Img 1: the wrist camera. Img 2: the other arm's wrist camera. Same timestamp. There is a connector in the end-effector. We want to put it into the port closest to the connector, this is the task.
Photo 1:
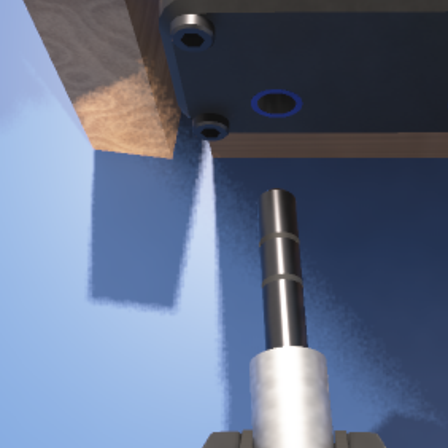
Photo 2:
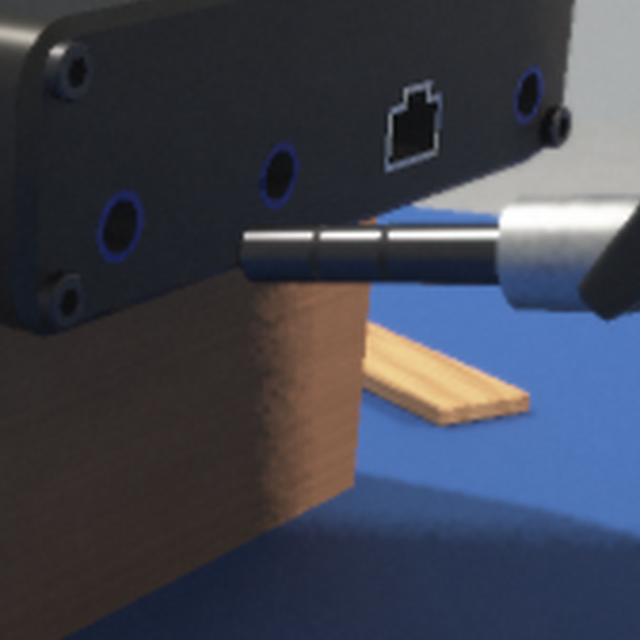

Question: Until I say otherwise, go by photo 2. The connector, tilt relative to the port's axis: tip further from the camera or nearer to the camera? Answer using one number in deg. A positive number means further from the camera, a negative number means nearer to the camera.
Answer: -1
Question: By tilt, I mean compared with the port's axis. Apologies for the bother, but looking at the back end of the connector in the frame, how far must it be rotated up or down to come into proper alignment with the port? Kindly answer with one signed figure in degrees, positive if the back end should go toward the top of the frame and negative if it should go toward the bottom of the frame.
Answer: -11°
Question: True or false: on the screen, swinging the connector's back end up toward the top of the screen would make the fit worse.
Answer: True
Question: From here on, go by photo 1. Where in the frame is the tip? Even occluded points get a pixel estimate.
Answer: [276, 196]
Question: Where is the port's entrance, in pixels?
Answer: [276, 103]
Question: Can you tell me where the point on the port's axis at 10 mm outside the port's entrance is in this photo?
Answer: [276, 157]
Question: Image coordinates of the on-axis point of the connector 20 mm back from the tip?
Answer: [283, 304]
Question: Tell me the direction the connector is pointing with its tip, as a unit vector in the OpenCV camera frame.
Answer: [-0.06, -0.89, 0.44]
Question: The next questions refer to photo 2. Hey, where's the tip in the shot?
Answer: [247, 254]
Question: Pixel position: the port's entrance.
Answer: [120, 226]
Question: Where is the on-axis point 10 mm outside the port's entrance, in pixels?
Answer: [192, 242]
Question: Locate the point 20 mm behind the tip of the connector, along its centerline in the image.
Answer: [423, 254]
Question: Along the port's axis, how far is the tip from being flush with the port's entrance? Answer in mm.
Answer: 17 mm
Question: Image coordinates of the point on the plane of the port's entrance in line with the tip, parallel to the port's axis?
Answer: [120, 226]
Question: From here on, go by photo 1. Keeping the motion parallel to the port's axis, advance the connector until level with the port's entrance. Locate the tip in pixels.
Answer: [276, 103]
